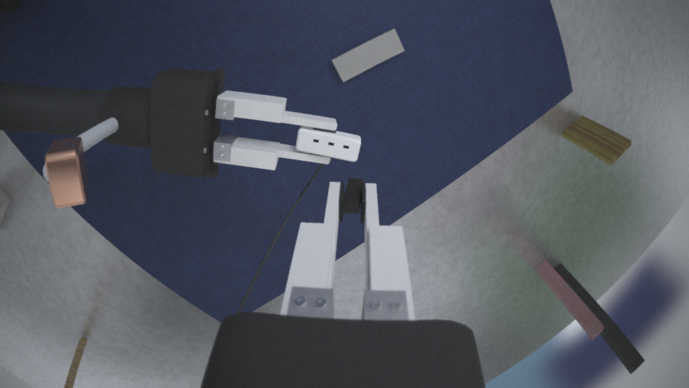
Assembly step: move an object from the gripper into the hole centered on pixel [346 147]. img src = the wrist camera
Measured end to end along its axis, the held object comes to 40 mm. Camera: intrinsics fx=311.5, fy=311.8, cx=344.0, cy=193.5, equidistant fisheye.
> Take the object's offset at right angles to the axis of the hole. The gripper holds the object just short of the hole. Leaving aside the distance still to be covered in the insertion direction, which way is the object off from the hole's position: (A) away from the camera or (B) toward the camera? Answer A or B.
A
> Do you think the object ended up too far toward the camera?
No
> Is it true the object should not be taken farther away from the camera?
Yes
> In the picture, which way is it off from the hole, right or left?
right
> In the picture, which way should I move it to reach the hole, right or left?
left
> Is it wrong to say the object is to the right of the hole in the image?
No
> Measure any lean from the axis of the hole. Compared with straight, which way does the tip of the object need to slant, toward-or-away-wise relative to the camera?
Away from the camera
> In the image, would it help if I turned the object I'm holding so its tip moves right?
No
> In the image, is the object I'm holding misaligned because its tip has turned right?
Yes
